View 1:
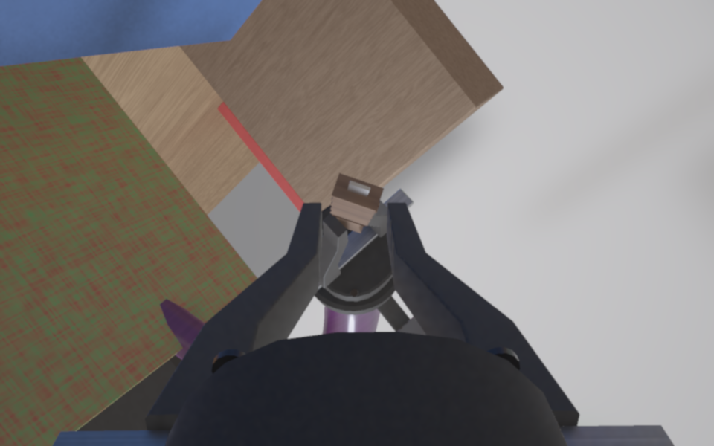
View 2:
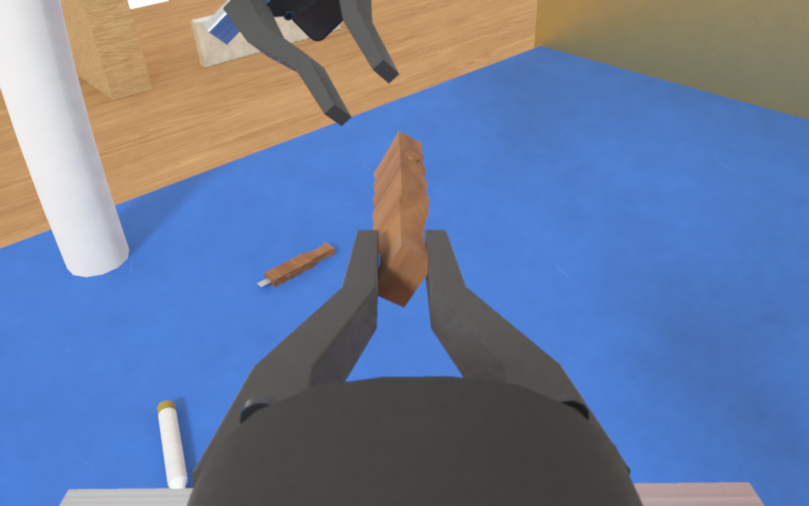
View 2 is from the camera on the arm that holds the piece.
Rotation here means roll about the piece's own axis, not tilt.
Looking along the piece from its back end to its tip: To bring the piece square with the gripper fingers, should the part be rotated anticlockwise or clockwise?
Anticlockwise
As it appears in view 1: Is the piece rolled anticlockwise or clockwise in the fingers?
Anticlockwise
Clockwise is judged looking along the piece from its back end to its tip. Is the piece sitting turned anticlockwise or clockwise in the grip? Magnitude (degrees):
29.2° clockwise
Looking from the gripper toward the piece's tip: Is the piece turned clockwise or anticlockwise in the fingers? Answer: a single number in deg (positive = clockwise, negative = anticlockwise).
29.2
